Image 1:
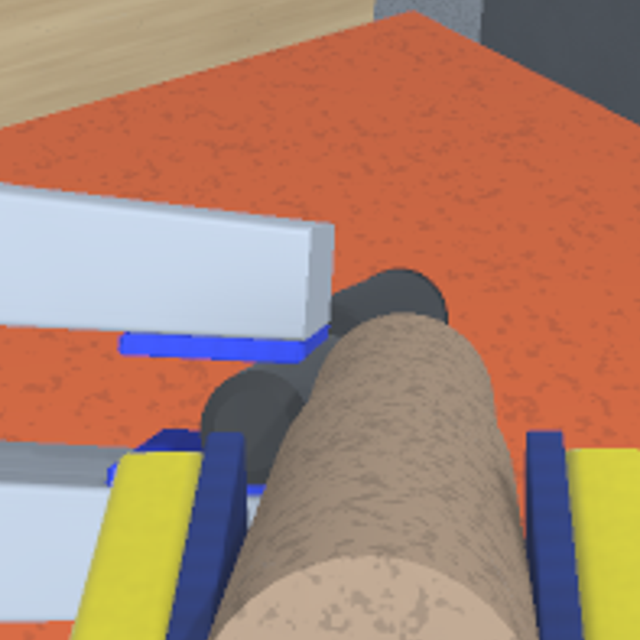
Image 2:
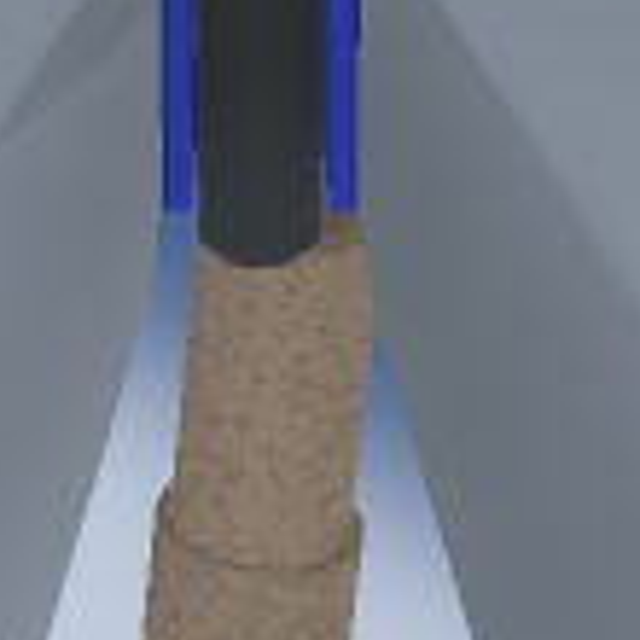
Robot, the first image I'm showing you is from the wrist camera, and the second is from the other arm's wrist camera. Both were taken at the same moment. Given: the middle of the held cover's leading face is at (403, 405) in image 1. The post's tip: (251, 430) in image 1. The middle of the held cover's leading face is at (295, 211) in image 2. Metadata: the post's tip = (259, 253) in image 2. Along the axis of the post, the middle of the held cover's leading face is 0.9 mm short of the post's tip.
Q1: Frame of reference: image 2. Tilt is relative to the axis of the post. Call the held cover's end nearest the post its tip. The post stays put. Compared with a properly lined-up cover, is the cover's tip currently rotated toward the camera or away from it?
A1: The tip is rotated 4° toward the camera.

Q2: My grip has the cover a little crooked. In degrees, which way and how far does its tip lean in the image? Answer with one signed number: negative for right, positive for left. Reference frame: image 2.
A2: -6°

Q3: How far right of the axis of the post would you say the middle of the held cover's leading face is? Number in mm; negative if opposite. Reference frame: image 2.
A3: 2.4

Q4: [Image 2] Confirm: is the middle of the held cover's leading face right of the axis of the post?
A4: yes

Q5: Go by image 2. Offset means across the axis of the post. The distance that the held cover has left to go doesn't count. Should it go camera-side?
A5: Yes.

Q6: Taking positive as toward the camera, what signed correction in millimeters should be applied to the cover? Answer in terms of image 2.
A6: +11.3 mm
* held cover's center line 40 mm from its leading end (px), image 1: (384, 583)
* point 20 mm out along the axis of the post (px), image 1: (196, 471)
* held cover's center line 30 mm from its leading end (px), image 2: (251, 590)
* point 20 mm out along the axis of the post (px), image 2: (259, 539)
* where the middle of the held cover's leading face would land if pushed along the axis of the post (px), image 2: (295, 199)
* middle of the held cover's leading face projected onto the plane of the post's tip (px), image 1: (404, 403)

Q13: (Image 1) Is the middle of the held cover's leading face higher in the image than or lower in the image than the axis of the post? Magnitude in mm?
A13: higher, 1.9 mm
